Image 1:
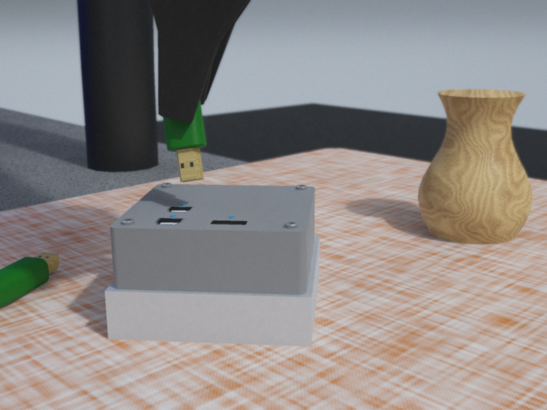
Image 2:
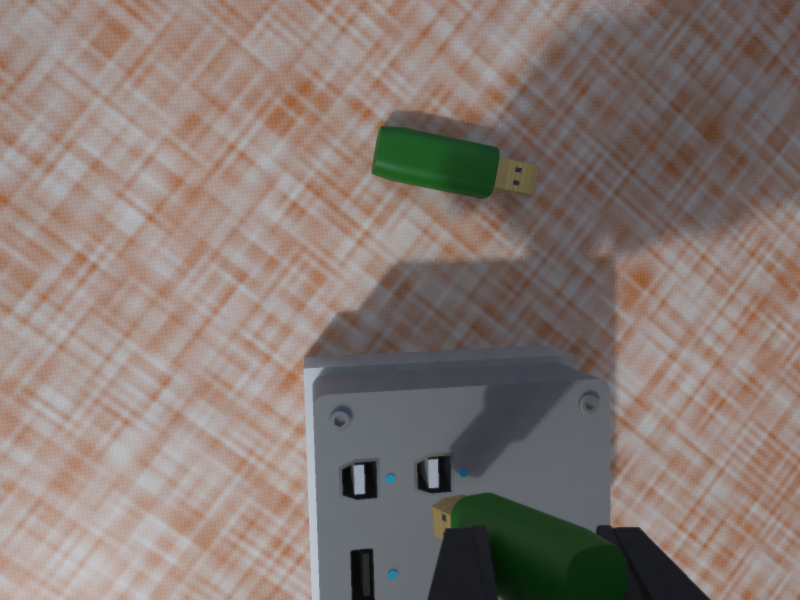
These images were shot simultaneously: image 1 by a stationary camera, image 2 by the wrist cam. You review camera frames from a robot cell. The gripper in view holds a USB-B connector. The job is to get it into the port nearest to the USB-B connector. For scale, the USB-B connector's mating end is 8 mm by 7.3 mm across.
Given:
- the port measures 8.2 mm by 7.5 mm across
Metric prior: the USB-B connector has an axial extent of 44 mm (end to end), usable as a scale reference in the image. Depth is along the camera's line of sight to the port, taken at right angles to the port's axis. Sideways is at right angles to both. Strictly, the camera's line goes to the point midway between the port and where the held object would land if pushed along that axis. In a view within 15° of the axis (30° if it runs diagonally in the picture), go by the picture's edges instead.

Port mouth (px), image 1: (179, 209)
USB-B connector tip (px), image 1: (191, 180)
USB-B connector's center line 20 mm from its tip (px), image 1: (184, 127)
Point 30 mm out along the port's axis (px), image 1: (176, 130)
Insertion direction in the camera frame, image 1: [0.01, 0.97, 0.25]
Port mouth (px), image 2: (434, 474)
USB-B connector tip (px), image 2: (448, 517)
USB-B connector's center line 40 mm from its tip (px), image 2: (577, 583)
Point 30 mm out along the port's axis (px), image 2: (470, 536)
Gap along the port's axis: 11.0 mm
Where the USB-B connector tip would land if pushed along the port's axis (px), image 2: (436, 496)
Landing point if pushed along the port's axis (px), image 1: (192, 209)
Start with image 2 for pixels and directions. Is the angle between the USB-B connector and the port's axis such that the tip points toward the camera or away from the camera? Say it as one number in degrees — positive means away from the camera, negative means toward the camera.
+1
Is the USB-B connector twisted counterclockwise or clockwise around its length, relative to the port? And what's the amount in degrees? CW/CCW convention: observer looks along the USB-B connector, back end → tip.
0°
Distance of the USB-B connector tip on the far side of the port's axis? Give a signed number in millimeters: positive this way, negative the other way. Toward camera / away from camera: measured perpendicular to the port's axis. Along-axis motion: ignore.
+4.5
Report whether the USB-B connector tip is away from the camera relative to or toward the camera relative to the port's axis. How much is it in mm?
Away, 4.5 mm
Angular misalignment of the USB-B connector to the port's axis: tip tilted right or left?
Left
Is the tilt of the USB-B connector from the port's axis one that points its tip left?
Yes
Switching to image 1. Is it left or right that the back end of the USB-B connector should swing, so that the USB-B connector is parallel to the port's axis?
Right
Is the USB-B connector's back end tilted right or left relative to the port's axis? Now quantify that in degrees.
Left, 5°
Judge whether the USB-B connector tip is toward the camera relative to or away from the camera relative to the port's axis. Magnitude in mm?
Toward, 0.6 mm
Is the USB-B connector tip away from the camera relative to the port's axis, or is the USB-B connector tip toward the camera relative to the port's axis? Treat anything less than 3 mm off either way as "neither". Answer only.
neither
